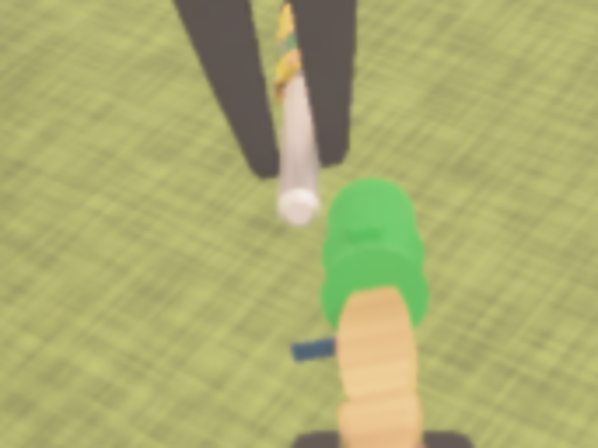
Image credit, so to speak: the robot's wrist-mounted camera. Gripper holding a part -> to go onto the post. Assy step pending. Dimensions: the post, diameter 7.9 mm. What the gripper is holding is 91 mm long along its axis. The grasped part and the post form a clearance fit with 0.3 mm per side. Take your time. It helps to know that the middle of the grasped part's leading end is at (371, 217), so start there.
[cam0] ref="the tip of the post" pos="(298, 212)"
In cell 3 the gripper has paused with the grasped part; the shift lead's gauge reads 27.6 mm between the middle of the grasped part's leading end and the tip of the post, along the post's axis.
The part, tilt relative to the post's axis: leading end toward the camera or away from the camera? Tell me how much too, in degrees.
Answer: 0°
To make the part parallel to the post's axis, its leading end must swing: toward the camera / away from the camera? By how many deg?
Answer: 0°
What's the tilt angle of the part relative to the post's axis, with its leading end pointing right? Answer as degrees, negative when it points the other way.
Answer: 1
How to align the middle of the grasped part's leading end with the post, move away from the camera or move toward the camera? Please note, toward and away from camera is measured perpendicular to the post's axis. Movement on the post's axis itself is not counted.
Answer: away
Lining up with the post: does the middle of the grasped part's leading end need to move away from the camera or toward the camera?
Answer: away
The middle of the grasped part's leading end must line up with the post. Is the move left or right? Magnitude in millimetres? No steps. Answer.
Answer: 12 mm left
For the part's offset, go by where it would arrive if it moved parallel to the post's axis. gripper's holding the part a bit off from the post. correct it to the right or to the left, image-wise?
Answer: to the left
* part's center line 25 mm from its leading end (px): (374, 289)
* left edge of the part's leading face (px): (327, 218)
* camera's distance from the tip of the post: 27.1 cm
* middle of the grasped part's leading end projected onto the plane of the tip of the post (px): (366, 153)
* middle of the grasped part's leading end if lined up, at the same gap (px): (296, 281)
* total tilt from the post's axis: 1°
